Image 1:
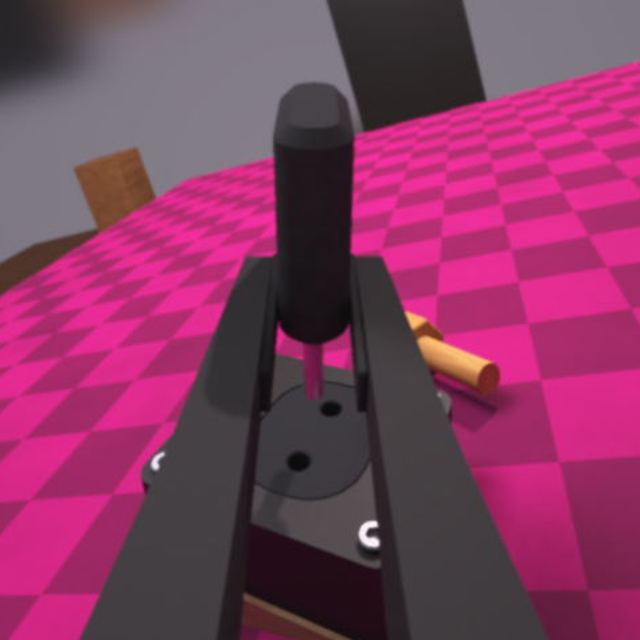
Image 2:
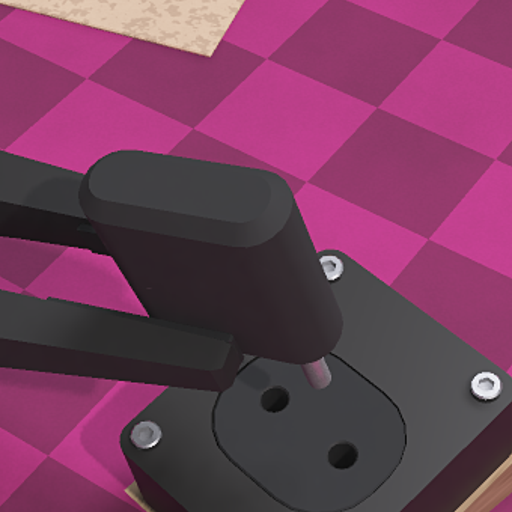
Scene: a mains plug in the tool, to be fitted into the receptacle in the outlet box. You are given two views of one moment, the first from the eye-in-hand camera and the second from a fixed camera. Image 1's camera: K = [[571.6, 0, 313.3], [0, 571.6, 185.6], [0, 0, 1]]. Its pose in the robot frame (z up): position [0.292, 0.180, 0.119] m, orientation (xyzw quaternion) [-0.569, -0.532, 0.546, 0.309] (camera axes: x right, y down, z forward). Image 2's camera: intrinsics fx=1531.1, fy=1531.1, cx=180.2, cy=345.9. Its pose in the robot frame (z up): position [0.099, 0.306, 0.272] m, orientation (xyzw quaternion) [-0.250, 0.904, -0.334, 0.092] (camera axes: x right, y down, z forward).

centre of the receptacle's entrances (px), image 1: (315, 433)
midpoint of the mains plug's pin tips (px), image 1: (313, 363)
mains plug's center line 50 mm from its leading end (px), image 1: (313, 162)
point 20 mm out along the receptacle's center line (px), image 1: (308, 366)
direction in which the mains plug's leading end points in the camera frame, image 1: [0.00, 0.91, 0.41]
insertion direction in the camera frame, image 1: [0.09, 0.94, 0.32]
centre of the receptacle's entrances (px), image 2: (307, 426)
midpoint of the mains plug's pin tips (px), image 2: (272, 369)
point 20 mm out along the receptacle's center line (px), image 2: (296, 376)
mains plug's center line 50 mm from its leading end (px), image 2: (199, 229)
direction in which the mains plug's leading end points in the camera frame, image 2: [0.28, 0.46, 0.84]
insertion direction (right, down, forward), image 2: [0.17, 0.51, 0.84]
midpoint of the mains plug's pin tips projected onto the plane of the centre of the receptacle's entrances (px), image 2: (286, 428)
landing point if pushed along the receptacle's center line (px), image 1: (321, 444)
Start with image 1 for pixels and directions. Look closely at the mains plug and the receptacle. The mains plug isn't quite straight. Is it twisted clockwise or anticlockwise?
anticlockwise
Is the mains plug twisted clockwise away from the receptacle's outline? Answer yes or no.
No
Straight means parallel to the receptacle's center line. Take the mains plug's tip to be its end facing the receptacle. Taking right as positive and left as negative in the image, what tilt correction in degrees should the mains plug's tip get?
4.5°
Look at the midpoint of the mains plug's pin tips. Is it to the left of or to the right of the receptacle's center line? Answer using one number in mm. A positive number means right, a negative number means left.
+1.2
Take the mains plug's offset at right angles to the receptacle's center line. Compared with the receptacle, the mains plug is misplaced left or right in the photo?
Right
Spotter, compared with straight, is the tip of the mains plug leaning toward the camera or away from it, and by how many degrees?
Away from the camera, 5.6°
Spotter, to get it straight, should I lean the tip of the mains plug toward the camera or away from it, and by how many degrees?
Toward the camera, 5.6°
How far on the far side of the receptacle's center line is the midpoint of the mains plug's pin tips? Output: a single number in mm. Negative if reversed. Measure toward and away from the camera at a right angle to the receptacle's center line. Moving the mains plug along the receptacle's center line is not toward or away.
-3.9
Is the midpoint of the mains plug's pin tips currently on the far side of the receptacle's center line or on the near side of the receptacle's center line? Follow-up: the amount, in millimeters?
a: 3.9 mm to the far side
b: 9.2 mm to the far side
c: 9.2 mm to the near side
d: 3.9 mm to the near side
d
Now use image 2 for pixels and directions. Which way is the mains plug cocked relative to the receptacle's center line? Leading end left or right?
right
